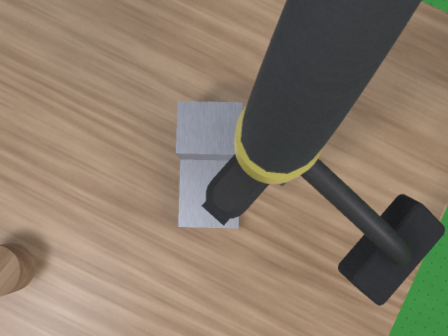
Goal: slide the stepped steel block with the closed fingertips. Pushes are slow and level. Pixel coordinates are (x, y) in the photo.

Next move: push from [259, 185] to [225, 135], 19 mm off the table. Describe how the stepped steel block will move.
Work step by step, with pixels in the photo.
In the photo, it goes mostly up.
The center of mass is at [210, 146].
The push's line passes right of the center of mass.
Pushing up, right of the center of mass, turns it counterclockwise.
Answer: It slides, and turns counterclockwise by about 40° (seen from above).
